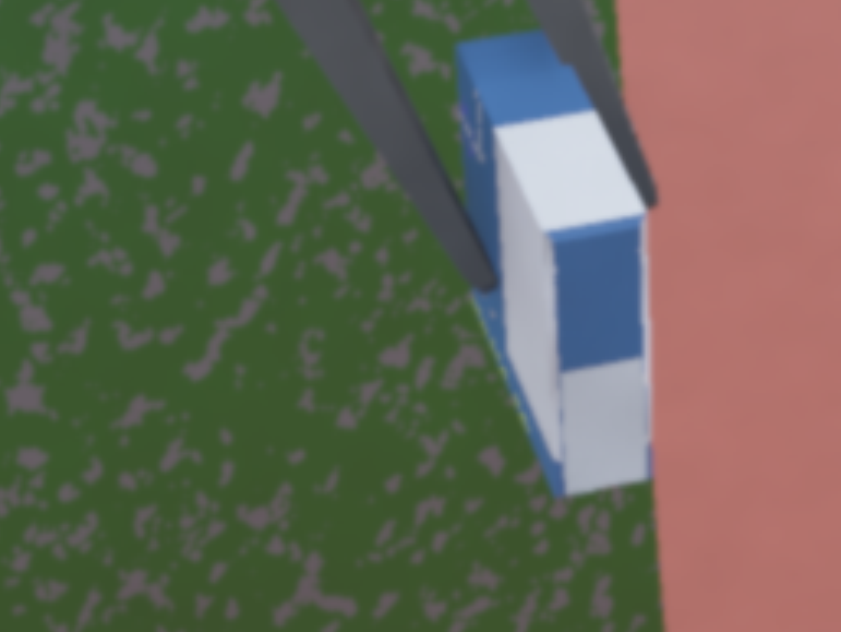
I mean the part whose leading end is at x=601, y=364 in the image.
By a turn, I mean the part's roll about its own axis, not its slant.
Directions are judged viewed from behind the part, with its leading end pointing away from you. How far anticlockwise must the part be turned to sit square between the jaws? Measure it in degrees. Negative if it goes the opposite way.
-22

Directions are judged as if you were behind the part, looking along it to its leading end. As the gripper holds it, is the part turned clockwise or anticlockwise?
Anticlockwise

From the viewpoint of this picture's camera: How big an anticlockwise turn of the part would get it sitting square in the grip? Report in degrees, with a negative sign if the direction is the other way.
22

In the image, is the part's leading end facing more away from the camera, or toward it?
Toward
